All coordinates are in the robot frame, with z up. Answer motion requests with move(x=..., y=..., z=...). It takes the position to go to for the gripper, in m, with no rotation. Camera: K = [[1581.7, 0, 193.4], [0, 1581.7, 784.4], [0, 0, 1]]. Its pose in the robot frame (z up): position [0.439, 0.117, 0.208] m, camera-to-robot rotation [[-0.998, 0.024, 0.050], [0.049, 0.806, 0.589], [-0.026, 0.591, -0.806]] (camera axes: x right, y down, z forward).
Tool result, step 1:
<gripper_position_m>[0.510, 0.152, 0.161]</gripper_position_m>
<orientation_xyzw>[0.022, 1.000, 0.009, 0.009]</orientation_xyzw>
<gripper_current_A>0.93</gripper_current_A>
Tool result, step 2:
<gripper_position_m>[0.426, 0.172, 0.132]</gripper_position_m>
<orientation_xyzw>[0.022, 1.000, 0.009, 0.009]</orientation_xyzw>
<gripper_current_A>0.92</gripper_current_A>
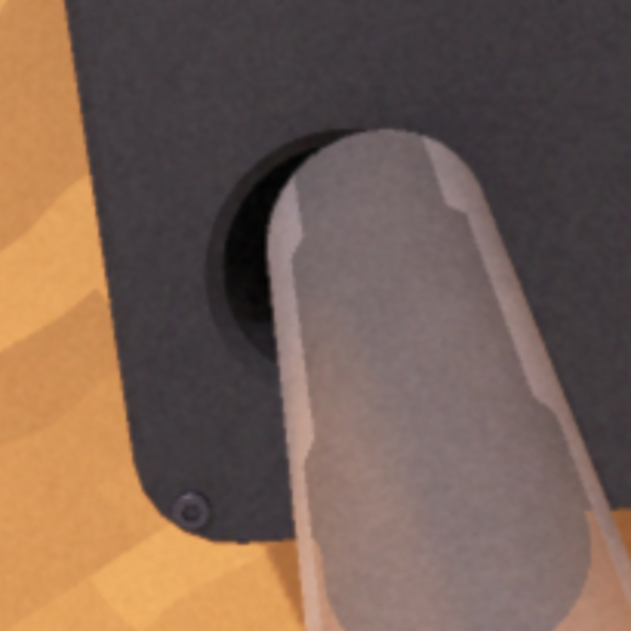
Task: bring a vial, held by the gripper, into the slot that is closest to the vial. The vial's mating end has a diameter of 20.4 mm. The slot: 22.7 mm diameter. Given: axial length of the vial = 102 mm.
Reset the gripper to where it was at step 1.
move(x=0.510, y=0.152, z=0.161)
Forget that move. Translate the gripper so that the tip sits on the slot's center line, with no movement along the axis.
move(x=0.429, y=0.175, z=0.132)
